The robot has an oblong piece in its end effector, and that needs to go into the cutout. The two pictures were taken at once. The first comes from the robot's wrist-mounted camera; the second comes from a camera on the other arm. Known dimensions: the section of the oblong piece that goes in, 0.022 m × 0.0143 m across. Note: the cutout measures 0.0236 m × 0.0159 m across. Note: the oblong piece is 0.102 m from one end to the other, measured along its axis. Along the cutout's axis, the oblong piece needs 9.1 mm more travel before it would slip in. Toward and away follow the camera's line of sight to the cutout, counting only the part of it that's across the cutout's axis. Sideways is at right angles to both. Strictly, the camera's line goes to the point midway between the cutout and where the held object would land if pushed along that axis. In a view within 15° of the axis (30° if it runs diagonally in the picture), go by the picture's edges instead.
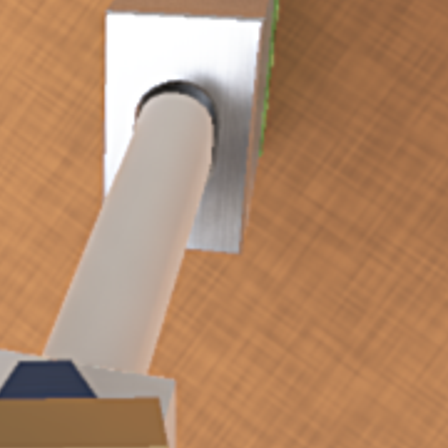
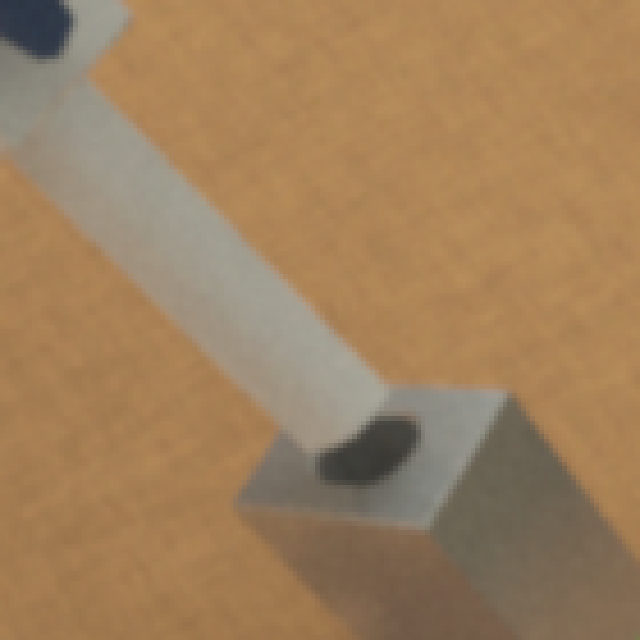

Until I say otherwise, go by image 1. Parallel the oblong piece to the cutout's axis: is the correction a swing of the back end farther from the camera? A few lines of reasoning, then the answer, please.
Tip at (175, 140)
50 mm back along its center line: (110, 324)
If it were straight, that would be at (132, 254)
The difference has a component of 79.3 px farther from the camera
At about 5.45 px/mm, that's 79.3 / 5.45 = 14.6 mm
Its back end leans asin(14.6 / 50) = 17° that way, so its tip points closer to the camera
=> No
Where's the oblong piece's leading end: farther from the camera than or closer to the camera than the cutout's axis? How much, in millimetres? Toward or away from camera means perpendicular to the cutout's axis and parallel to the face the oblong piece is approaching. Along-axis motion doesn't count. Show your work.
Image 1: tip at (175, 140), cutout at (174, 140)
Image 2: tip at (345, 419), cutout at (364, 446)
Let g be the gap along the axis, d the offset away from image 1's camera, and s the offset to the right in image 1
s ≈ 0.2 mm
In image 1 it looks 0.1 mm out along the axis: 0.37 g + 0.93 d = 0.1
In image 2 it looks 5.7 mm out along the axis: 0.83 g + 0.54 d - 0.12 s = 5.7
Solving: g = 9.2 mm, d = -3.6 mm
=> 3.6 mm closer
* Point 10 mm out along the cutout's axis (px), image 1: (168, 157)
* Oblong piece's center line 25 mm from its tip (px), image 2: (244, 317)
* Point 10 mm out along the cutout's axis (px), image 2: (333, 409)
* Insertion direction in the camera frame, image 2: [0.48, 0.58, 0.66]
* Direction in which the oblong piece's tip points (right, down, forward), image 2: [0.64, 0.64, 0.42]
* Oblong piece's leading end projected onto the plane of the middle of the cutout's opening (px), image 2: (374, 452)
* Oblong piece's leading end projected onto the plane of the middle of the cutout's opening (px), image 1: (181, 124)
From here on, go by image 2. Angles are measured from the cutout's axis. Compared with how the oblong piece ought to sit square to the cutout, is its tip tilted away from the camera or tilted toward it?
Toward it
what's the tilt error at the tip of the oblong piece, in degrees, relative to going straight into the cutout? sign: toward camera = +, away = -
+16°
